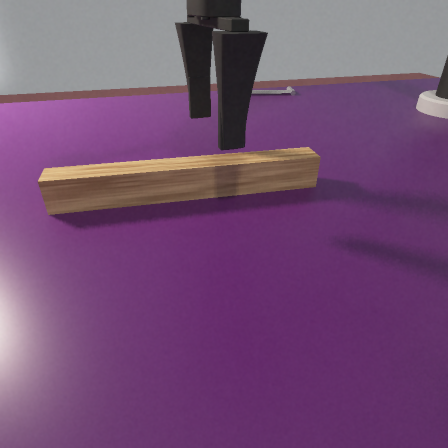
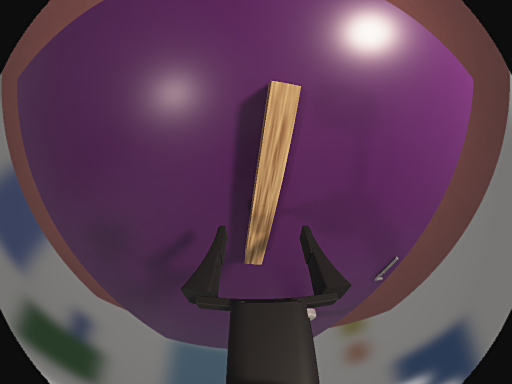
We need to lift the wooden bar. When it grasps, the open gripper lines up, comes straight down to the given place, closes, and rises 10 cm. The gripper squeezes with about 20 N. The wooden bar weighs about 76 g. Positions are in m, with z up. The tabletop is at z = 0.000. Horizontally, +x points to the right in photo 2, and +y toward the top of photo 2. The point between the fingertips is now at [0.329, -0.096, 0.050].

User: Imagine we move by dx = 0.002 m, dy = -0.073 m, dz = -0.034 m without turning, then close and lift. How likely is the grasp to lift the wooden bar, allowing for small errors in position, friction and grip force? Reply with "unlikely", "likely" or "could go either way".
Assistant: likely

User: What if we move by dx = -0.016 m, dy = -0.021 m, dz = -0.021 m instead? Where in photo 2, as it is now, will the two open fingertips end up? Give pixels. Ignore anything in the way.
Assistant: [216, 232] and [279, 232]

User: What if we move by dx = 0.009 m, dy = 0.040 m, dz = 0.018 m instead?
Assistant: [230, 209] and [325, 209]

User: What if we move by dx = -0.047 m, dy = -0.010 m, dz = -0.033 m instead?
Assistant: [191, 217] and [251, 219]

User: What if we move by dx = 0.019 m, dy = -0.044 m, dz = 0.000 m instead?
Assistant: [248, 260] and [310, 258]

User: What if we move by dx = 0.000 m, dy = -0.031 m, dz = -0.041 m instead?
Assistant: [233, 227] and [290, 227]

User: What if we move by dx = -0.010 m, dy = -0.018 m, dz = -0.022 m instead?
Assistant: [221, 229] and [284, 230]

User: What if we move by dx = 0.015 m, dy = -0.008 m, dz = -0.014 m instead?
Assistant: [244, 228] and [310, 228]
